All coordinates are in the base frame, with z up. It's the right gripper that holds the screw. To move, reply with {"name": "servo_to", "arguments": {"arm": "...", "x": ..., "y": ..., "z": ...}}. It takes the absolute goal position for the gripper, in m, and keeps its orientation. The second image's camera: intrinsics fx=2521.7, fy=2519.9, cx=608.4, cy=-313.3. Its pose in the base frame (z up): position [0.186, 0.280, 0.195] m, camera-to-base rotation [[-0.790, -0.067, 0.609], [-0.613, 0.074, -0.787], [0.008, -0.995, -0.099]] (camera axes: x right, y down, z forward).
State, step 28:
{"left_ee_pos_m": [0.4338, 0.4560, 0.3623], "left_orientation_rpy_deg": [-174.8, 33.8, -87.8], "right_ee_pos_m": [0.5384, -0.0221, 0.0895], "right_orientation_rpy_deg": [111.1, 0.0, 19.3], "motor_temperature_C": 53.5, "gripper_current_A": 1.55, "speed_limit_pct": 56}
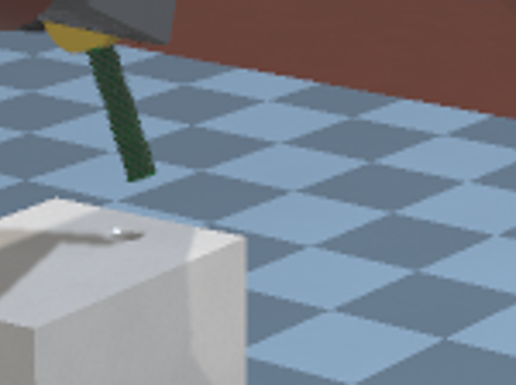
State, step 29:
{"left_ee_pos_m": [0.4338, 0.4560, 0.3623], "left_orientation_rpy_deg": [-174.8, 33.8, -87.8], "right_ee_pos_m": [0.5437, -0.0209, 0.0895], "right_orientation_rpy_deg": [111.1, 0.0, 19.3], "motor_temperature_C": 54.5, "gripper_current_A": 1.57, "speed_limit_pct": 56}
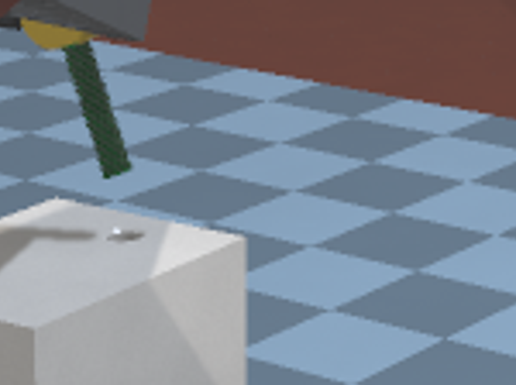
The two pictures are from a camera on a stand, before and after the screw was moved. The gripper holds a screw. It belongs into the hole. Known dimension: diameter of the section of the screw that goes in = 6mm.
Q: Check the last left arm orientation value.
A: [-174.8, 33.8, -87.8]
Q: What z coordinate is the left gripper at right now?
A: 0.3623 m
